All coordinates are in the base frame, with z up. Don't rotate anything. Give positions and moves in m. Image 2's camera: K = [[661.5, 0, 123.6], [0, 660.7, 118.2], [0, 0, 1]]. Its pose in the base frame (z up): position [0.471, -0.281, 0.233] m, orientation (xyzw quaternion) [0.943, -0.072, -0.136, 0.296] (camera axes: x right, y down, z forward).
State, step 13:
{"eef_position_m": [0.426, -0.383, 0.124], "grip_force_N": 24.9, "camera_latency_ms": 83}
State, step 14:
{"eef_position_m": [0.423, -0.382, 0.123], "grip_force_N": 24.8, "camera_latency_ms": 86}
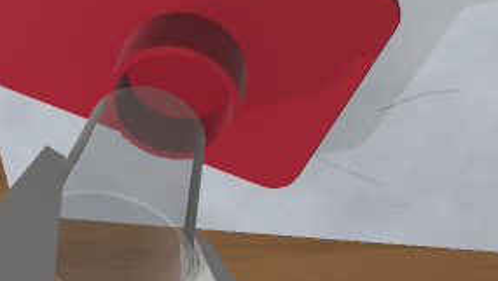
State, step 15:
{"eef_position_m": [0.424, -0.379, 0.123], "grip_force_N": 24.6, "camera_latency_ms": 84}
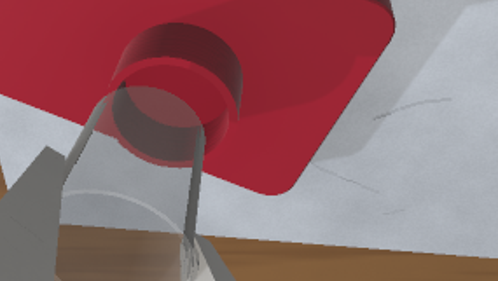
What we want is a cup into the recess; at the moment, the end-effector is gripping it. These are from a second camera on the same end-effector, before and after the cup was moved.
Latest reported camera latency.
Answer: 84 ms

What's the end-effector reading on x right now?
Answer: 0.424

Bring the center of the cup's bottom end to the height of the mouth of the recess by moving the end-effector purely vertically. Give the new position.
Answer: [0.424, -0.379, 0.107]

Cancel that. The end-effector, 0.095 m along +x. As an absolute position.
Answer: [0.519, -0.379, 0.123]
